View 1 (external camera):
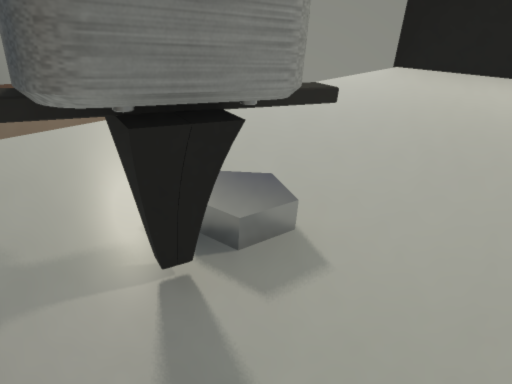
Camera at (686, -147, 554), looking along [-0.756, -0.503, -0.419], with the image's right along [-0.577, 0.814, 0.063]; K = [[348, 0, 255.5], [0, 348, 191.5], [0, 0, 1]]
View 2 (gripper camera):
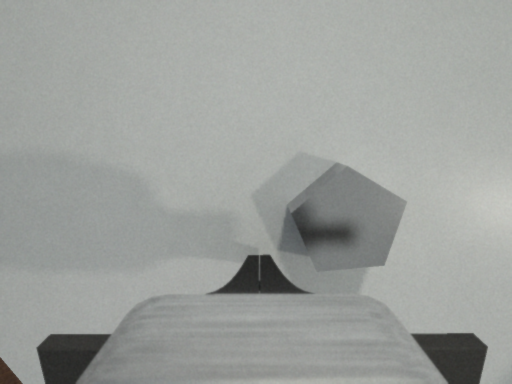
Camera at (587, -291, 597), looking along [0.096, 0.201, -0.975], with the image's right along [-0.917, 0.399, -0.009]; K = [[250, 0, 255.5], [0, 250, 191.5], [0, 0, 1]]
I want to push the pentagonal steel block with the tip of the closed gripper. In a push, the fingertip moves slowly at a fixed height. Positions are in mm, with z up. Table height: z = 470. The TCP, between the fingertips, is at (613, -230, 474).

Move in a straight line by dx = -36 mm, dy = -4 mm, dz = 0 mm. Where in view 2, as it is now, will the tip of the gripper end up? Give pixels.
(319, 229)

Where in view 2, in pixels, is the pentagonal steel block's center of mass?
(343, 219)

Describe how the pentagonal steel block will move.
It slides along with almost no turn.
